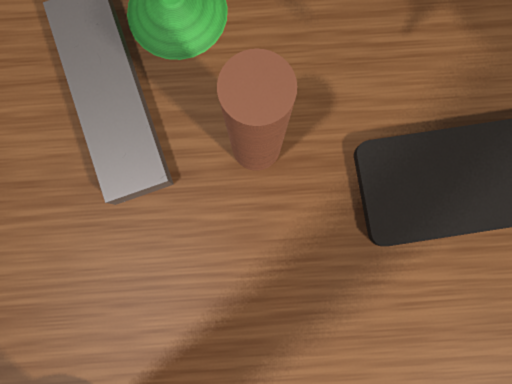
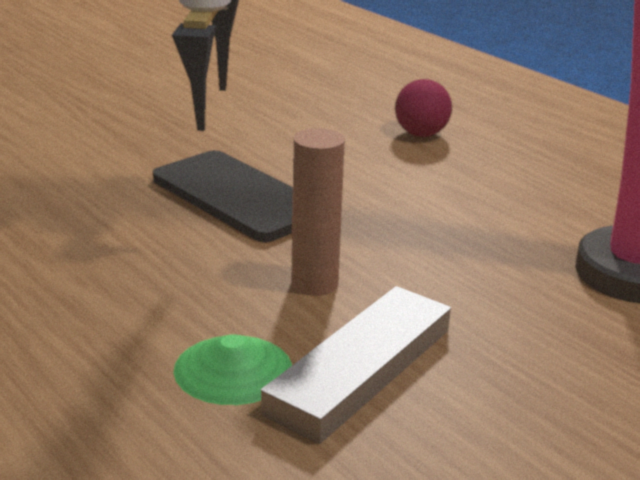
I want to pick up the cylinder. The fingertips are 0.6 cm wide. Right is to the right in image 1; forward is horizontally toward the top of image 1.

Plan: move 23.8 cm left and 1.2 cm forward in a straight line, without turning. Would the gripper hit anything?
Yes
